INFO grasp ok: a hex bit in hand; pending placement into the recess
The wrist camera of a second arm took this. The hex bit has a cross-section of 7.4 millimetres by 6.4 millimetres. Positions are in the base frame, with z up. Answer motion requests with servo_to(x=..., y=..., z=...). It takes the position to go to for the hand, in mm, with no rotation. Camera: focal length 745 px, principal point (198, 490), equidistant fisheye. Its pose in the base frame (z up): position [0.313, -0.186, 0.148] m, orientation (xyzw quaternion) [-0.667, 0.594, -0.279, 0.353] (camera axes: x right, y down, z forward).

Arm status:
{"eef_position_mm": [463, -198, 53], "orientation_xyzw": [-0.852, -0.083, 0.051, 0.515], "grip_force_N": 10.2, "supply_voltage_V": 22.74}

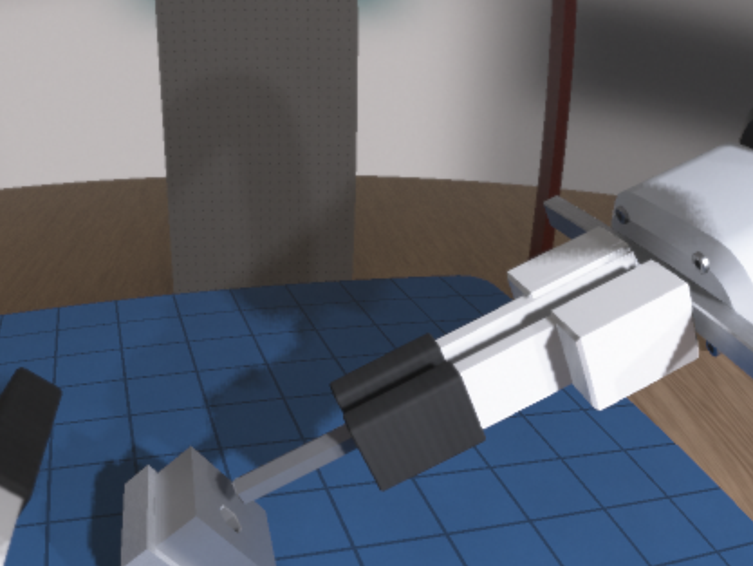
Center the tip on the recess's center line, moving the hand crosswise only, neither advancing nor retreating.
servo_to(x=463, y=-201, z=49)
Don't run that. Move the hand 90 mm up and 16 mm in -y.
servo_to(x=463, y=-214, z=143)
